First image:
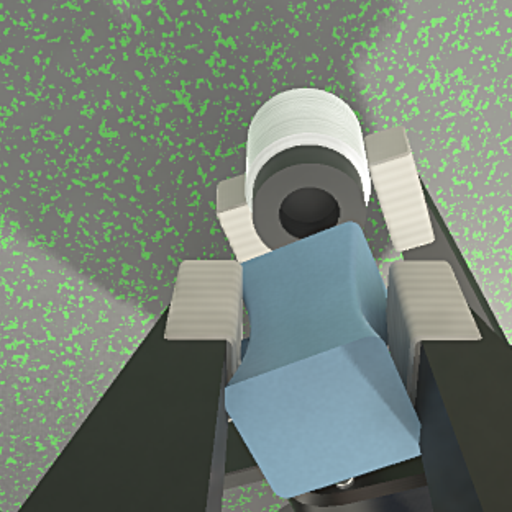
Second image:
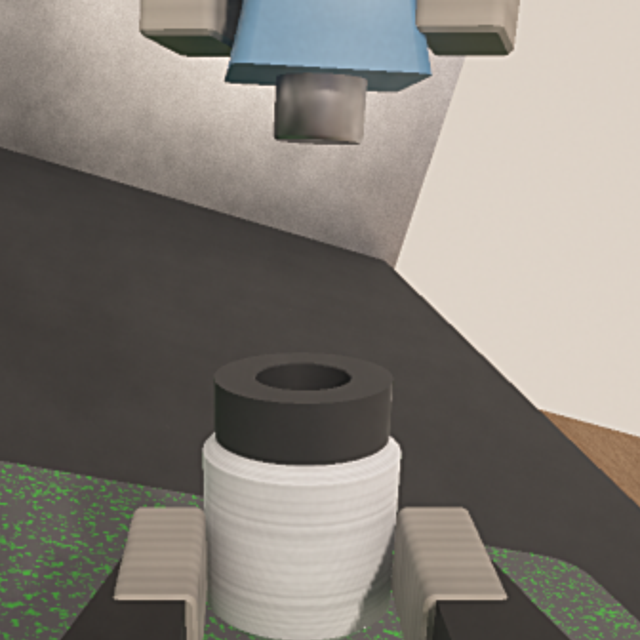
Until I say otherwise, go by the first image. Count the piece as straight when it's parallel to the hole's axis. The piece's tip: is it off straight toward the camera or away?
Away, by 7°.
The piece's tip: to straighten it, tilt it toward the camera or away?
Toward, by 7°.
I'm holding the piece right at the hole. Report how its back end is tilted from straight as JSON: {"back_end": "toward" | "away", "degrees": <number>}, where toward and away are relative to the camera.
{"back_end": "toward", "degrees": 7}
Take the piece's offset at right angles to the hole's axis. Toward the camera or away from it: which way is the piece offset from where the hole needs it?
Toward
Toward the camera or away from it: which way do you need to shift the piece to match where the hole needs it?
Away
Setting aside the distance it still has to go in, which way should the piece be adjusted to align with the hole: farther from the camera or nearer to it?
Farther
